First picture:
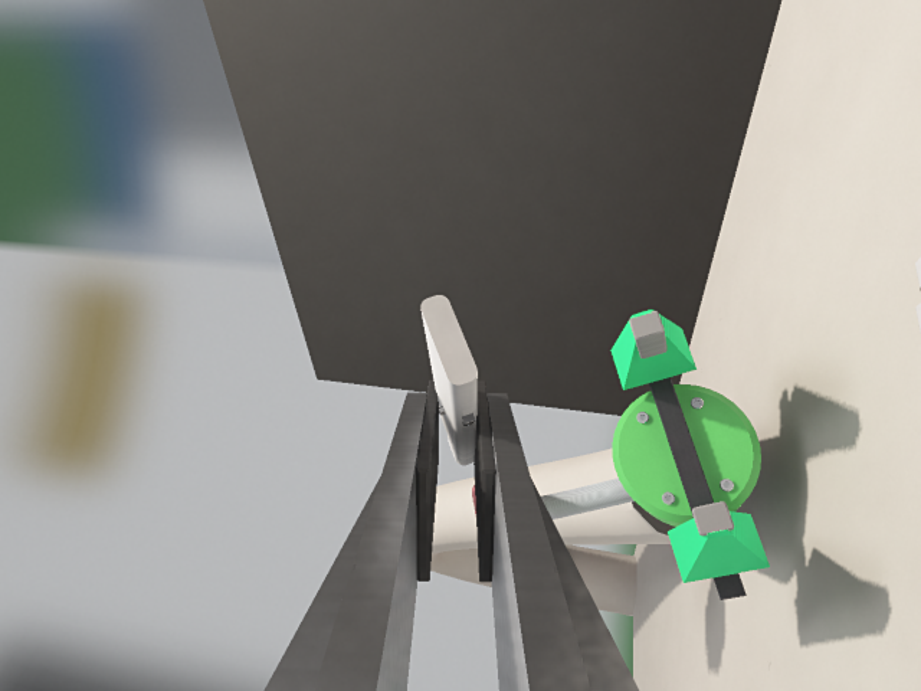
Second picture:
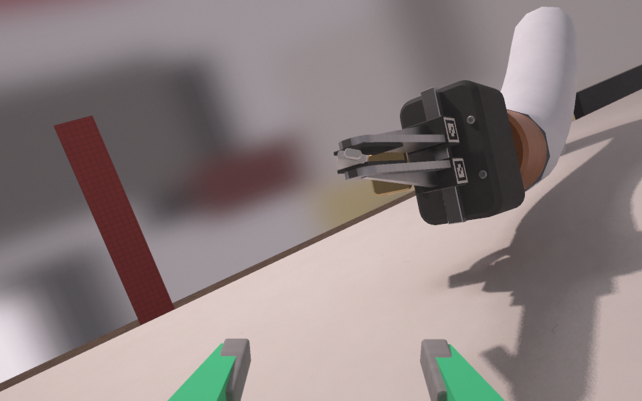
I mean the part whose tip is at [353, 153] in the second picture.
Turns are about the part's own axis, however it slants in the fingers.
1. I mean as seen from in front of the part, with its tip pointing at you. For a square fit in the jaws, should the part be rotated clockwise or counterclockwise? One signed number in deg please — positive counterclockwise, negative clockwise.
21
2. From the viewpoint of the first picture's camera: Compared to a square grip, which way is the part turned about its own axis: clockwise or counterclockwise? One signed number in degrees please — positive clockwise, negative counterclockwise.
-21
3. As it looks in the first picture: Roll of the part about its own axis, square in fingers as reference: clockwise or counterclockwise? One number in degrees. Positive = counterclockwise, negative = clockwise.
21
